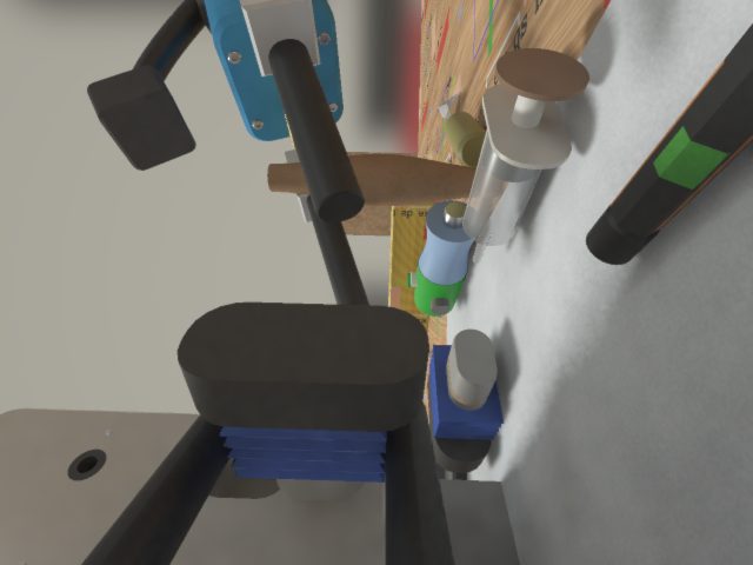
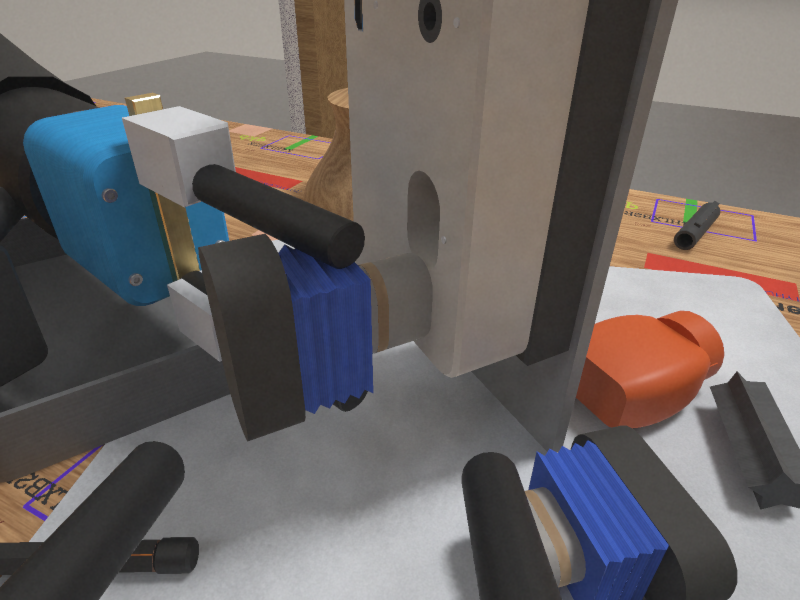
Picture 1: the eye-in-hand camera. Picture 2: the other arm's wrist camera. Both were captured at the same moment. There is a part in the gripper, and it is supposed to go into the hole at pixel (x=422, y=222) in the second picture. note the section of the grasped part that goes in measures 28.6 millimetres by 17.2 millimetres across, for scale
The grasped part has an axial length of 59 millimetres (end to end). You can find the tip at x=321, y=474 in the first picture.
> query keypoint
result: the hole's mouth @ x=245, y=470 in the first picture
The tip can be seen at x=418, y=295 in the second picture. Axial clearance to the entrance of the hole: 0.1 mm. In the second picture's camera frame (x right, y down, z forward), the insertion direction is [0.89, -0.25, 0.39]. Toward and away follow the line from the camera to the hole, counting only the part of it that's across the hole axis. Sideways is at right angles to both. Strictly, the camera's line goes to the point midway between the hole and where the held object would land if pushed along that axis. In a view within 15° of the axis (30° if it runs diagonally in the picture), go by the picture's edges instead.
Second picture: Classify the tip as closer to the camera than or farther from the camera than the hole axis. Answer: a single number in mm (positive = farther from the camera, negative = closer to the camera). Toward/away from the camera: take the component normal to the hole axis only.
14
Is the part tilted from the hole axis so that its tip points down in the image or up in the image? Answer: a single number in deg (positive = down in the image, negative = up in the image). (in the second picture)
0.0
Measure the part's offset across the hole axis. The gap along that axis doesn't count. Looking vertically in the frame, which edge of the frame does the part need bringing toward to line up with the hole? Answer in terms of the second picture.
The top edge
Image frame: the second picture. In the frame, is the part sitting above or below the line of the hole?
Below
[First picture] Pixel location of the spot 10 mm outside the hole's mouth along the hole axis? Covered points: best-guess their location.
x=239, y=452
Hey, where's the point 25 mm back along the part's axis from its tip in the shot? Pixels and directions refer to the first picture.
x=316, y=426
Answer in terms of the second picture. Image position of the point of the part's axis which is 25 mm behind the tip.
x=343, y=316
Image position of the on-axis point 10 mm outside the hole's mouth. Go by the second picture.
x=390, y=229
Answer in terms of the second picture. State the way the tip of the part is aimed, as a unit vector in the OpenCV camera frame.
[0.89, -0.25, 0.39]
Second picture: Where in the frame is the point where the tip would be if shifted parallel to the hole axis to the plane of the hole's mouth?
x=418, y=295
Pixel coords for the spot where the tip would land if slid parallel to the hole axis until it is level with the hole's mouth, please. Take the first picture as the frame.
x=321, y=474
